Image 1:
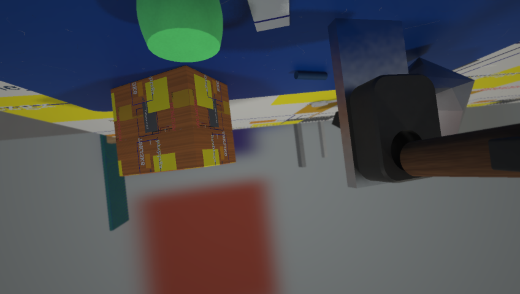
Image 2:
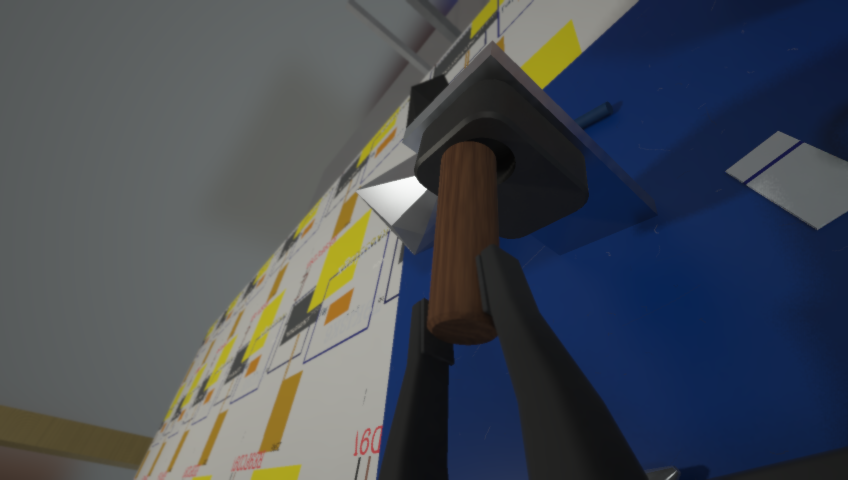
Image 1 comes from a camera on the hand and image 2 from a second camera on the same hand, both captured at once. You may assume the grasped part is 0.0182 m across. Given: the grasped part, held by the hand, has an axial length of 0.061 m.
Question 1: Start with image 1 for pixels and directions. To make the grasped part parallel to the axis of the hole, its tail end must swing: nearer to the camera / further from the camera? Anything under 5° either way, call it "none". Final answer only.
none

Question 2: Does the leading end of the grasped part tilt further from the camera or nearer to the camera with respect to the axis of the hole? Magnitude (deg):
3° further

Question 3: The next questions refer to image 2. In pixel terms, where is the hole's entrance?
[482, 164]

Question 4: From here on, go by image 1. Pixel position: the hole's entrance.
[408, 150]

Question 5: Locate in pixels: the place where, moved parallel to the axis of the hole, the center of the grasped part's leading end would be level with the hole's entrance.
[412, 158]

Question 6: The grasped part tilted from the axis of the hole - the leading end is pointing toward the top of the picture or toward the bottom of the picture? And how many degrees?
3° down

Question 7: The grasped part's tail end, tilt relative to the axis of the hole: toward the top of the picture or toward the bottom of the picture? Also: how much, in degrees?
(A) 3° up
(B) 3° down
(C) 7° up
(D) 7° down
A

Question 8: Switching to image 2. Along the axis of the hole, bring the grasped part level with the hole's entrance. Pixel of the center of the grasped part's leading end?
[468, 159]

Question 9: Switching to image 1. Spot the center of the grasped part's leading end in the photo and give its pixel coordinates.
[413, 158]

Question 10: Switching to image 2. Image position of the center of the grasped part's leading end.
[468, 160]

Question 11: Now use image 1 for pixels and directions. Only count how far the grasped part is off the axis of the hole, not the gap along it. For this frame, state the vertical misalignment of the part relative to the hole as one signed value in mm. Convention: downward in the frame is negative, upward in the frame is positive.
-4.5 mm

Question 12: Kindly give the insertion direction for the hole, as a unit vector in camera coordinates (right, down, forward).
[-0.24, 0.05, 0.97]

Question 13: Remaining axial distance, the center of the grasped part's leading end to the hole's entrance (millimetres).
0.7 mm

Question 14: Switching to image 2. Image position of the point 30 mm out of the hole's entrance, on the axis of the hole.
[474, 235]

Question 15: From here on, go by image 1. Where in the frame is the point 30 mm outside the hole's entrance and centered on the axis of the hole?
[473, 146]

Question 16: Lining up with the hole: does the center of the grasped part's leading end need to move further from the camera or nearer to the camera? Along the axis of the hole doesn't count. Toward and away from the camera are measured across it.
Nearer

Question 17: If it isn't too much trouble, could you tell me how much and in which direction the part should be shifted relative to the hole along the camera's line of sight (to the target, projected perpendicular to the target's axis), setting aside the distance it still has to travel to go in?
2.1 mm toward the camera

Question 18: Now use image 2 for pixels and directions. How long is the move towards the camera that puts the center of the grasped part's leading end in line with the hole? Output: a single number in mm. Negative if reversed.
-1.5

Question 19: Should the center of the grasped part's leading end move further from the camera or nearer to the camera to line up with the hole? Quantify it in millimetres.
1.5 mm further
